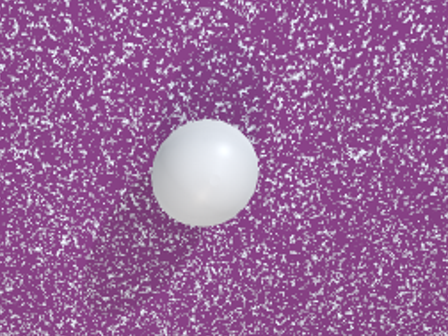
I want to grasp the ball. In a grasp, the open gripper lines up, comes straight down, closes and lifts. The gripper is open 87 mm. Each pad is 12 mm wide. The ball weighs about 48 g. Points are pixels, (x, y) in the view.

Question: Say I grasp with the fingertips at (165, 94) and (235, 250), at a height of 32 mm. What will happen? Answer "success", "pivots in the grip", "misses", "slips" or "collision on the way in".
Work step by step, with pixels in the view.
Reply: Way in: clear.
The fingers overlap it by 22 mm from their tips.
Width at the pads: 51 mm
Once gripped, the pads press on it about 10° from head-on.
Weight: about 48 g
Center of mass: (202, 175), 2 mm horizontally from the middle of where it's gripped
The pads can hold that.
Answer: success
